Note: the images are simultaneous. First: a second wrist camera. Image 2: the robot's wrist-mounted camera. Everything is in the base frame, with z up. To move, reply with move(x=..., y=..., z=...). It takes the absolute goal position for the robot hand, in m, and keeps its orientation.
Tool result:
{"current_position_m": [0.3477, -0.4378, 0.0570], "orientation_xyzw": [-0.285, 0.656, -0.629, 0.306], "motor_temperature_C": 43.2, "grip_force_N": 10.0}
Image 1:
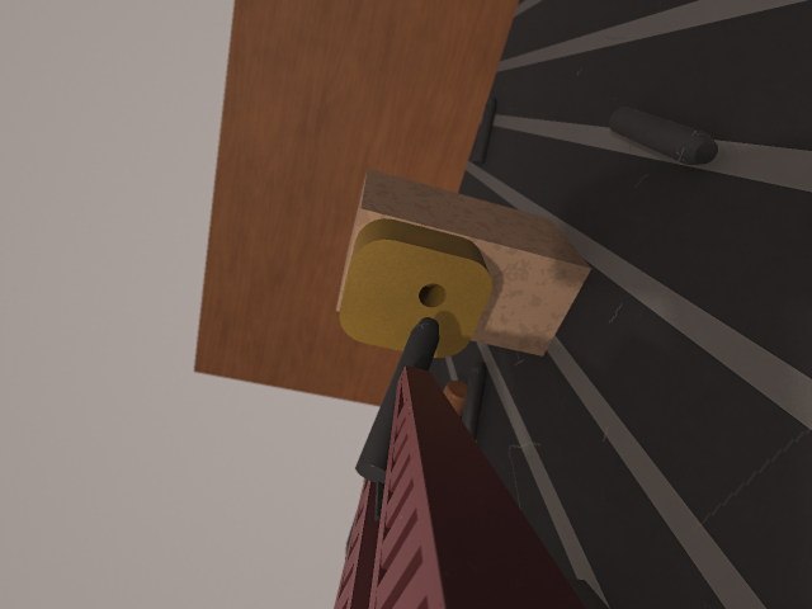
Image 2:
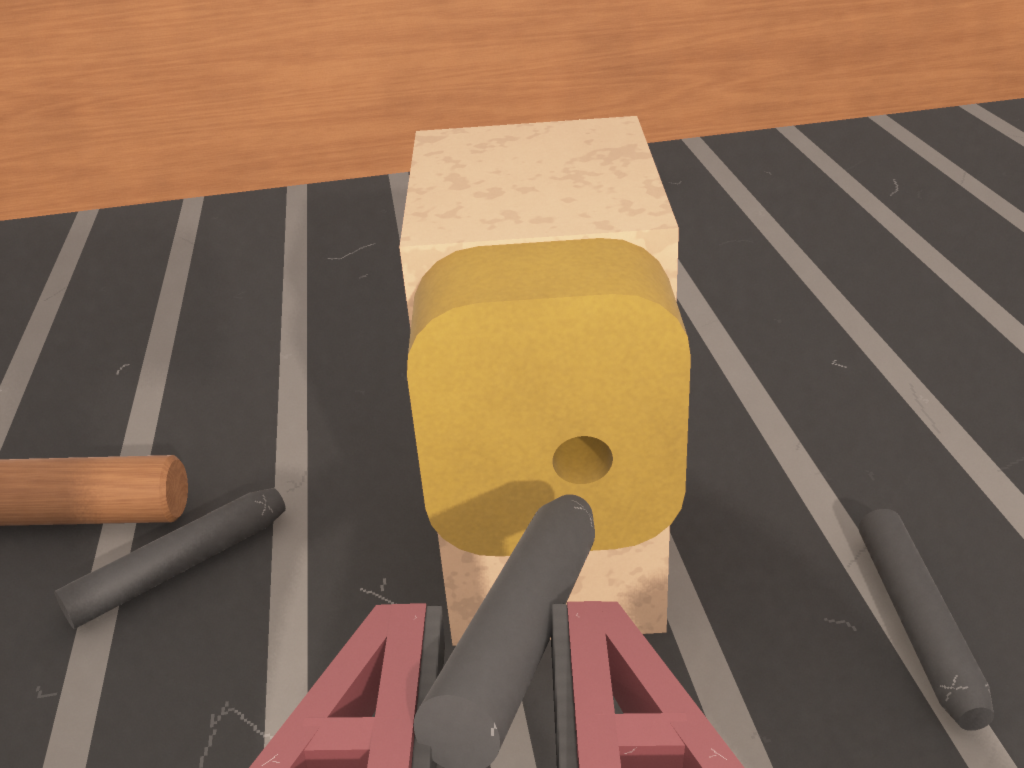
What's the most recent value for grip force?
10.0 N
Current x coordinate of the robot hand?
0.3477 m
